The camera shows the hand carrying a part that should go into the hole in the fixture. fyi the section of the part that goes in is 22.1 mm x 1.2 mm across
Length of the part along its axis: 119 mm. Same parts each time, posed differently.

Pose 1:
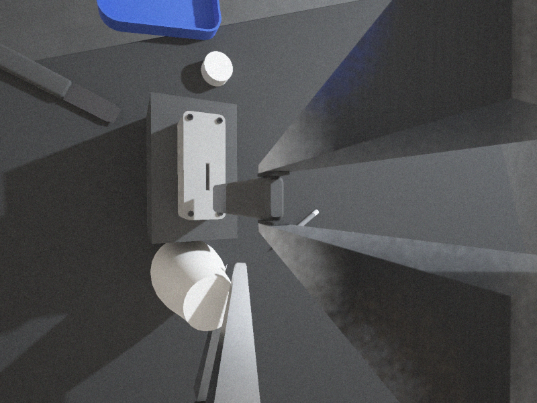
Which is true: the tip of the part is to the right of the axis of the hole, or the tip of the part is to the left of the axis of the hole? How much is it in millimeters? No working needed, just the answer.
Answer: 2 mm right

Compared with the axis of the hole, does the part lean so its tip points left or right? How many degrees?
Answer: 0.0°

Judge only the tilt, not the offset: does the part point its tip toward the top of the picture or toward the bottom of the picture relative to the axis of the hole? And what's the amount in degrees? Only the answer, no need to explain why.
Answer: 0.0°

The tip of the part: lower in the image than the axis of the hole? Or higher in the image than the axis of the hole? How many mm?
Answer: 19 mm lower
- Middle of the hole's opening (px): [207, 177]

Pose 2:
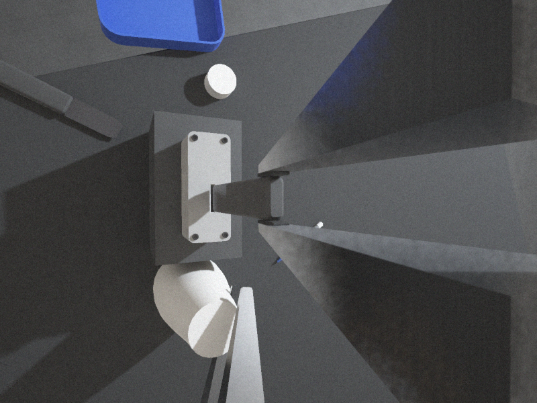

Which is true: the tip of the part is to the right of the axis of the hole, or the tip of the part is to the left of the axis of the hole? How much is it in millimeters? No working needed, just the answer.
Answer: 0 mm

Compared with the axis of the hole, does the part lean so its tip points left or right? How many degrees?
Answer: 0.0°

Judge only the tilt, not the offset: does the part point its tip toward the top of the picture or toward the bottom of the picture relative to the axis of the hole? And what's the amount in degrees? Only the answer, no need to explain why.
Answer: 0.0°

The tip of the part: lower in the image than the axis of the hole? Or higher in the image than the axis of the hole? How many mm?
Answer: 0 mm
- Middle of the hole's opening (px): [212, 198]

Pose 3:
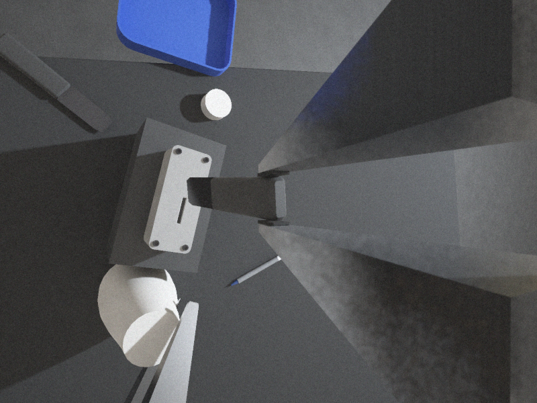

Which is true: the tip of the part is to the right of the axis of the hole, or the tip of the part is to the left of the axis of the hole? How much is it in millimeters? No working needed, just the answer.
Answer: 1 mm left

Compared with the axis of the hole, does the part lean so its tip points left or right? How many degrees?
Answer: 6.6° left

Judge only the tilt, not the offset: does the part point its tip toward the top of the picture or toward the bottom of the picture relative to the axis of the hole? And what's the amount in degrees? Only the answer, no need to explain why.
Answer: 1.9° up

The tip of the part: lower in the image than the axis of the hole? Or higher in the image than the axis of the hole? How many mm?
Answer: 18 mm higher
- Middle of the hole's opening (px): [181, 210]

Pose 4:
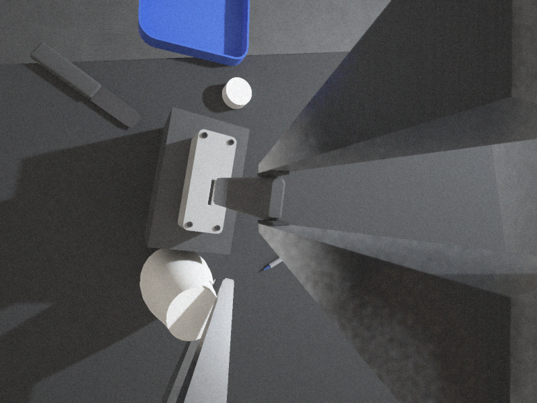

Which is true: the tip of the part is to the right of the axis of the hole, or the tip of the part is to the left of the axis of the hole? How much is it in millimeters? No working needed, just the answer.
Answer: 3 mm left

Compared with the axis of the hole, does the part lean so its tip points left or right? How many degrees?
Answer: 0.5° right

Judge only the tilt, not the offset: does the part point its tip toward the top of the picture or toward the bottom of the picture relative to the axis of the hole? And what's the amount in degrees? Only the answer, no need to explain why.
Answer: 3.4° up

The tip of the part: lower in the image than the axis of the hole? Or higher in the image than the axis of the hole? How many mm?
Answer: 1 mm higher
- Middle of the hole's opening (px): [211, 192]
